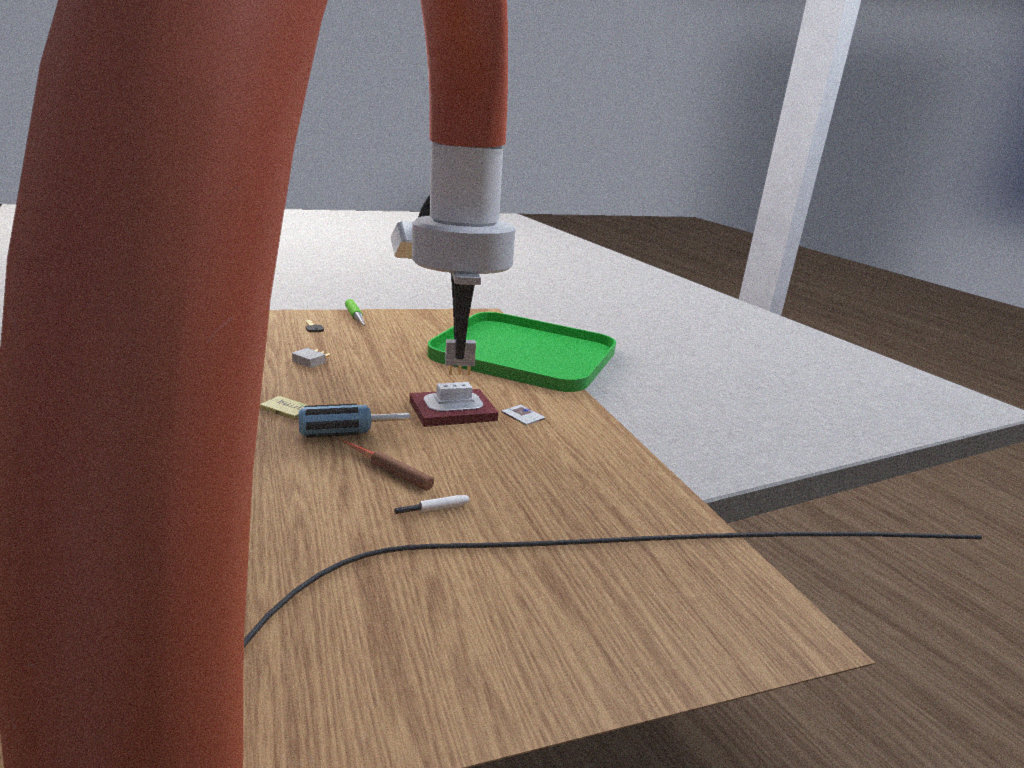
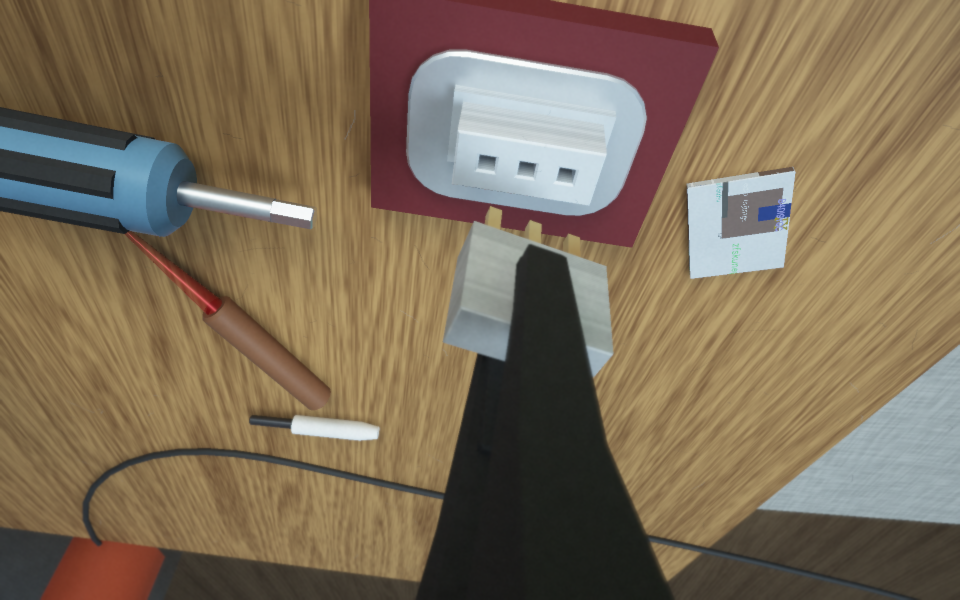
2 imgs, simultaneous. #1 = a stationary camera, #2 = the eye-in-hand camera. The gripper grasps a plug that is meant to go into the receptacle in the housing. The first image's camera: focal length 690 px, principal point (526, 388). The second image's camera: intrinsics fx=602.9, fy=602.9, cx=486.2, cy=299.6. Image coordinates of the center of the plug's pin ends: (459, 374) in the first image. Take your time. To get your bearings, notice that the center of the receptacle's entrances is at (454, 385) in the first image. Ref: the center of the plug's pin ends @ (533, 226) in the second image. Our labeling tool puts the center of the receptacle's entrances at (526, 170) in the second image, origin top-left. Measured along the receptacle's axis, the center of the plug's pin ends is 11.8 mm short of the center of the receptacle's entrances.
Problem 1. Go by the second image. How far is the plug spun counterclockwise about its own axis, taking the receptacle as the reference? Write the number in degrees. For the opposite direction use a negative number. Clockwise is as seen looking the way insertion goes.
-12.2

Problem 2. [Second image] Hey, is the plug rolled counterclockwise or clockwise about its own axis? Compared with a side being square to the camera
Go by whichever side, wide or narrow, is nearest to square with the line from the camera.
clockwise

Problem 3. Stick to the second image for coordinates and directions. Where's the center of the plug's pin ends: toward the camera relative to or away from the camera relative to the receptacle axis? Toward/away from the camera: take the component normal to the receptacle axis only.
away

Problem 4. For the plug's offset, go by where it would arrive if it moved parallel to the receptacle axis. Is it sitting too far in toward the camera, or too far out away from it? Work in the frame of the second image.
Too far out away from it

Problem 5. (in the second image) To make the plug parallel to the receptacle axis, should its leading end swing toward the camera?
yes

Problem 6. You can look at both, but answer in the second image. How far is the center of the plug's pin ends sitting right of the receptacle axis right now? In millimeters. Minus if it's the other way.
1.8

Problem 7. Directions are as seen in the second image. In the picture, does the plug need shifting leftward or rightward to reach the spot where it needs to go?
It needs shifting leftward.

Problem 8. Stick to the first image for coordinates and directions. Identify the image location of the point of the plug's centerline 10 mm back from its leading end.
(460, 363)

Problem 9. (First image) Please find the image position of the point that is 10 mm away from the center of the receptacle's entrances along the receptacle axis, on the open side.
(455, 375)

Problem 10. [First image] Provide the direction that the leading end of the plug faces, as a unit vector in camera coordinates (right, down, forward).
[-0.07, 0.93, 0.35]

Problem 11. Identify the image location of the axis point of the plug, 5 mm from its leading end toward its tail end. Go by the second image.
(532, 243)

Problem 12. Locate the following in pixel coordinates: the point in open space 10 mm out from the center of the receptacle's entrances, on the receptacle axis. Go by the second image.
(524, 202)

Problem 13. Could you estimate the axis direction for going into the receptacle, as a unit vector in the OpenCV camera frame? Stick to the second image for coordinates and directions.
[0.08, -0.74, 0.67]

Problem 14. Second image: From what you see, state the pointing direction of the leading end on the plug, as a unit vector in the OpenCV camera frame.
[0.08, -0.71, 0.70]

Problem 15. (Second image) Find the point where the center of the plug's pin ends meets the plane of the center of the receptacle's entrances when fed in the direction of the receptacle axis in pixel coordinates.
(534, 188)

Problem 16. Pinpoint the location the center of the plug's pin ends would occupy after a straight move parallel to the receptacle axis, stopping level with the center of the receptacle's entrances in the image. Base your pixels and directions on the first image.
(458, 387)

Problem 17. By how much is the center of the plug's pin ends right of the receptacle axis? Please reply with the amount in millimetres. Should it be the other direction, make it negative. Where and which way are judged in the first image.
3.5

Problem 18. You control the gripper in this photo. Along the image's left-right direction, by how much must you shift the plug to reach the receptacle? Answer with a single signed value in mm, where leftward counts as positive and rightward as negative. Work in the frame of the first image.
+3.5 mm
